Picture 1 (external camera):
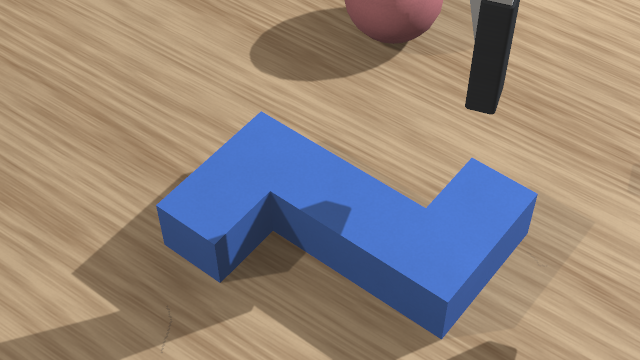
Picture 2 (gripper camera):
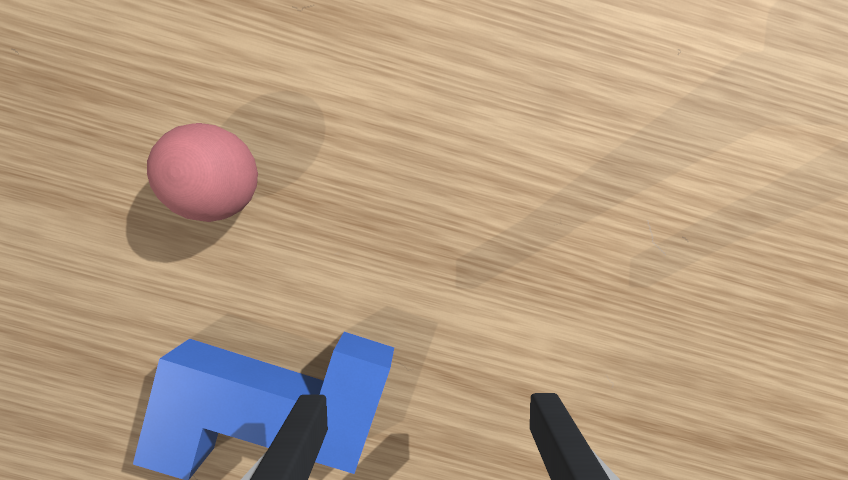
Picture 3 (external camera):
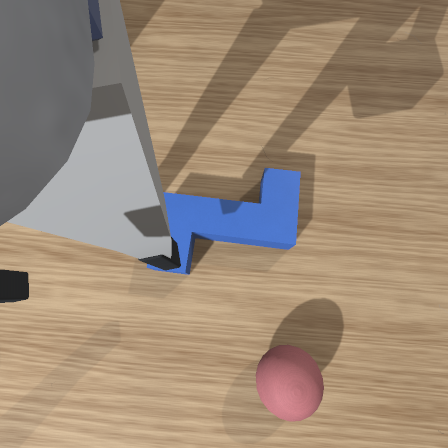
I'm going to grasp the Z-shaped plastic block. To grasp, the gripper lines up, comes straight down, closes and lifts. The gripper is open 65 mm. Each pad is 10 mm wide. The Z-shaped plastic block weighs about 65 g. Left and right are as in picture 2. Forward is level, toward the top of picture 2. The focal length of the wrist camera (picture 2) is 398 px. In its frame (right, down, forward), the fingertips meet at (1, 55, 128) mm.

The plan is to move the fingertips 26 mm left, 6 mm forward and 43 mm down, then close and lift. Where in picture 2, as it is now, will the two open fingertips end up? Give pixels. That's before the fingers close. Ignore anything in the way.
(291, 341) and (443, 340)

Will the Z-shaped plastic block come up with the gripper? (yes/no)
no
